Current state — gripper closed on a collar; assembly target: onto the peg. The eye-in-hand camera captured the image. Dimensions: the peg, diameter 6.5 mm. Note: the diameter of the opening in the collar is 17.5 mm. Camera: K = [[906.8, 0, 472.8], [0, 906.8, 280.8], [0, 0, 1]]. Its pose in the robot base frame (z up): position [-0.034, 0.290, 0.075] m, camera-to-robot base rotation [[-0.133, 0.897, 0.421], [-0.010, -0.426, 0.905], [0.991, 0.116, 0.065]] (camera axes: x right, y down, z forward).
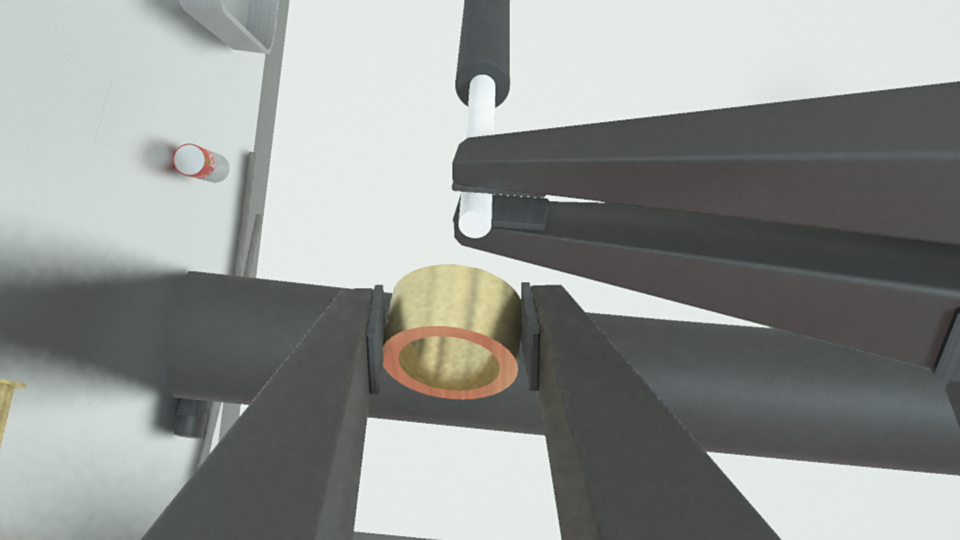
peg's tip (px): (474, 224)
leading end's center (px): (457, 303)
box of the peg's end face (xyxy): [458, 210, 490, 237]
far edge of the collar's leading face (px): (456, 339)
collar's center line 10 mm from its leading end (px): (450, 350)
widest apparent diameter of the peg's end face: 32 px
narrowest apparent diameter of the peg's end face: 27 px
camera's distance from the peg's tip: 18.4 cm
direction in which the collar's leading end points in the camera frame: [0.10, -0.80, 0.59]
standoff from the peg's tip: 26.6 mm
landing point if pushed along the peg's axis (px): (463, 222)
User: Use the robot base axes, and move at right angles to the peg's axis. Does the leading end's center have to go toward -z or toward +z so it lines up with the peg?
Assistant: +z
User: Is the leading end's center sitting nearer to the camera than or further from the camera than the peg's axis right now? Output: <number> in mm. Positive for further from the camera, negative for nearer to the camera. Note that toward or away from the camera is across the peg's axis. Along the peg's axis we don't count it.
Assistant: -0.4
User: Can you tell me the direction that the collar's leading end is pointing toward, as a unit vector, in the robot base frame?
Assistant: [-0.48, 0.88, 0.05]
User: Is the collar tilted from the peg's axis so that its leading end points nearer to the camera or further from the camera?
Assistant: nearer
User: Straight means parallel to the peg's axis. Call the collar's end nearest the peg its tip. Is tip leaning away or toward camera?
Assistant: toward
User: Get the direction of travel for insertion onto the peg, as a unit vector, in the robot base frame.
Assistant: [-0.21, 0.98, 0.01]
